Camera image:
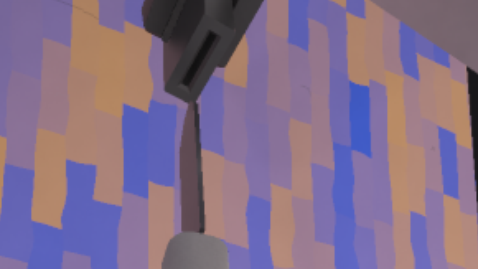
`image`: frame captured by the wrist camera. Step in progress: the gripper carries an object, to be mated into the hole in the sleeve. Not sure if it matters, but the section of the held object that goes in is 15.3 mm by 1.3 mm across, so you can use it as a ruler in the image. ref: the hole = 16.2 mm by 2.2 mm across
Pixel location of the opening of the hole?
[198, 62]
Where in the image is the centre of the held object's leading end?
[187, 111]
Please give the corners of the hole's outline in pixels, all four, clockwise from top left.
[209, 33], [217, 38], [188, 88], [181, 85]
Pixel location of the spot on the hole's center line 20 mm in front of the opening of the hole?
[201, 104]
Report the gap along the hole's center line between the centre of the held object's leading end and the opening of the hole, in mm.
11.9 mm
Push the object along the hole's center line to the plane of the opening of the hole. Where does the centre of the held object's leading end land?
[186, 86]
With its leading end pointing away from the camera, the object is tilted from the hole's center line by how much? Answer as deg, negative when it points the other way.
0
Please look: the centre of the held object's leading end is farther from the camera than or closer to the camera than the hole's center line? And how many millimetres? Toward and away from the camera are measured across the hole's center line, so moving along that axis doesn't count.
farther, 6.8 mm
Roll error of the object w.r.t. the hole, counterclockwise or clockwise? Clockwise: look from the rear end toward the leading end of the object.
counterclockwise
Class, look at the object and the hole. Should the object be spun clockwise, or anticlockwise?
clockwise
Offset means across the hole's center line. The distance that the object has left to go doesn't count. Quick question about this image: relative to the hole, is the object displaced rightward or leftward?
It's displaced leftward.
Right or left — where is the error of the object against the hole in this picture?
Left
